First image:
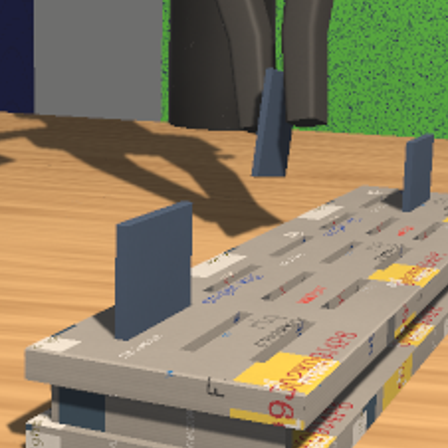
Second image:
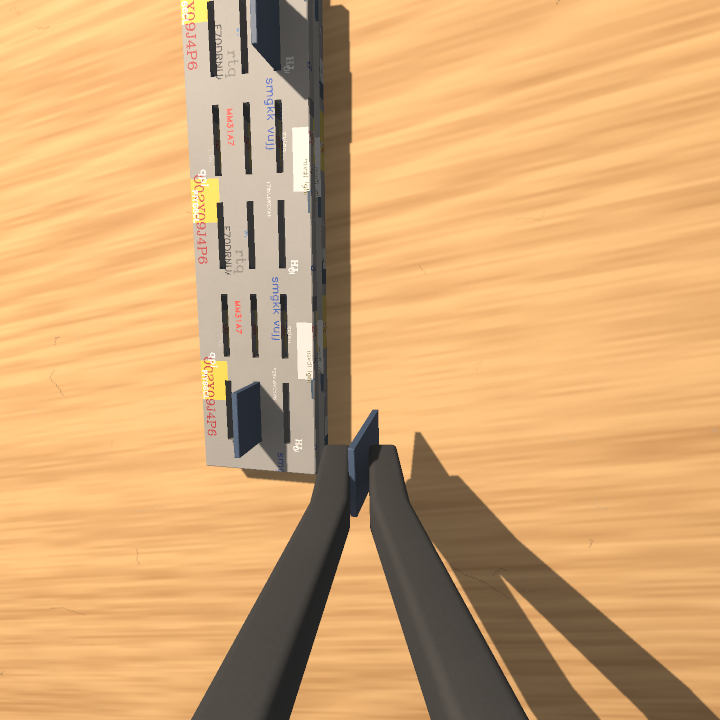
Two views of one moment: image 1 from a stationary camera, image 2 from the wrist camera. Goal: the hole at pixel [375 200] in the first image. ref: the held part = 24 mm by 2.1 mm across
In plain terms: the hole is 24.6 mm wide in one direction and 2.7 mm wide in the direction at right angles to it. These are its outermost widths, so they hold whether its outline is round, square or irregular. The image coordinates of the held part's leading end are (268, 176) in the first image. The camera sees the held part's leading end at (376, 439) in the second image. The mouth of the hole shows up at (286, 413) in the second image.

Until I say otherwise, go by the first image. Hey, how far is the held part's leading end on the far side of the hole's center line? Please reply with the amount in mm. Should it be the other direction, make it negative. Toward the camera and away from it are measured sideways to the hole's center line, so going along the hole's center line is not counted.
18
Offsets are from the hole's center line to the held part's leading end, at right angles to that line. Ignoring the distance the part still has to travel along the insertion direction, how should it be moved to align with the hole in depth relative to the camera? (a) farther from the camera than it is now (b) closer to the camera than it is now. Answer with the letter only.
b
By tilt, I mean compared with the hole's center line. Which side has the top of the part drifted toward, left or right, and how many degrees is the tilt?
Right, 6°
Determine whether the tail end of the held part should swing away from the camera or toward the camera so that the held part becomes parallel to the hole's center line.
toward
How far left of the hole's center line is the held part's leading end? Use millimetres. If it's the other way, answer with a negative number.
32
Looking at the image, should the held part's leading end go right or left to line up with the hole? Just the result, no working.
right
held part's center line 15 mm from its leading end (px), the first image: (275, 127)
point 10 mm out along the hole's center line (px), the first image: (377, 166)
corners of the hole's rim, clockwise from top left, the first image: (358, 206), (382, 193), (391, 194), (367, 207)
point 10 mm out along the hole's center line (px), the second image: (277, 420)
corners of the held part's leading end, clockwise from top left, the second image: (372, 409), (378, 409), (379, 468), (374, 467)
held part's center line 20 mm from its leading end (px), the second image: (362, 465)
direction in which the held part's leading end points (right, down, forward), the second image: [0.27, -0.28, 0.92]
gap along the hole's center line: 3 mm
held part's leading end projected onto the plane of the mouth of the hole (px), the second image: (377, 436)
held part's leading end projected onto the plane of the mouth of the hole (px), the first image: (268, 185)
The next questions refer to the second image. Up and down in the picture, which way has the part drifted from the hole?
Down
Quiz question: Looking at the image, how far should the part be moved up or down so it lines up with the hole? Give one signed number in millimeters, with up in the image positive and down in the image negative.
+7 mm
